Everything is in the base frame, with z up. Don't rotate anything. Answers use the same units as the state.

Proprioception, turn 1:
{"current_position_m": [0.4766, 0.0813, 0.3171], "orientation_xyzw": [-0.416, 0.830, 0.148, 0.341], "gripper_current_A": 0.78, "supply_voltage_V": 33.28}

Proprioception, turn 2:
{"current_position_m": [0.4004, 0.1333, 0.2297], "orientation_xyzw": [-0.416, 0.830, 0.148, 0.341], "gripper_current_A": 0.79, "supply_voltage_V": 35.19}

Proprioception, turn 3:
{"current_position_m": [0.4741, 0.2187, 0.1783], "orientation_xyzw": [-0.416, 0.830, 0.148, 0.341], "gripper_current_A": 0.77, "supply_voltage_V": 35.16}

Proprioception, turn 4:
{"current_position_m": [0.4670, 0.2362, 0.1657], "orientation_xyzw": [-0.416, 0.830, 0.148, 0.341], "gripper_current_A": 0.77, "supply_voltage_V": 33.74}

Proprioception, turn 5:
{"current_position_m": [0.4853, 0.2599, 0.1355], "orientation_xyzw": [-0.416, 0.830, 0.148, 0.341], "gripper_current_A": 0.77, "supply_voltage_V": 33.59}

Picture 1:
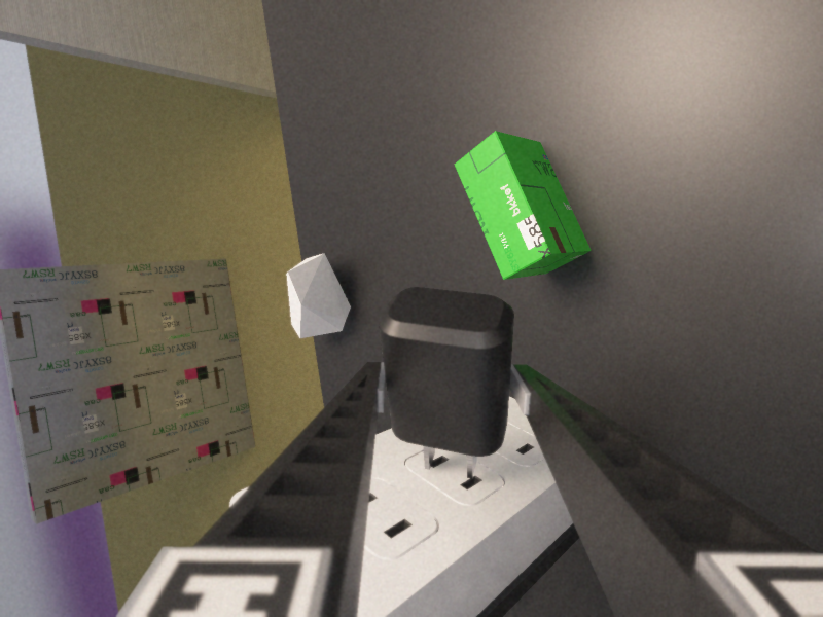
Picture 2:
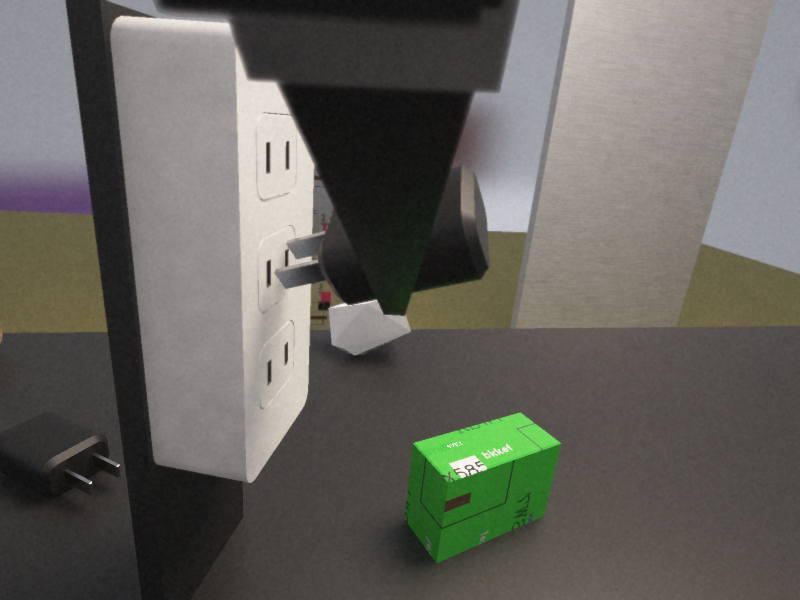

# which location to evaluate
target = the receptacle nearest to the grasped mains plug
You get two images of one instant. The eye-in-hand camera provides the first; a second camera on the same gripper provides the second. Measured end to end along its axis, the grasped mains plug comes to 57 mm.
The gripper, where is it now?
[0.4853, 0.2599, 0.1355]
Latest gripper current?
0.77 A
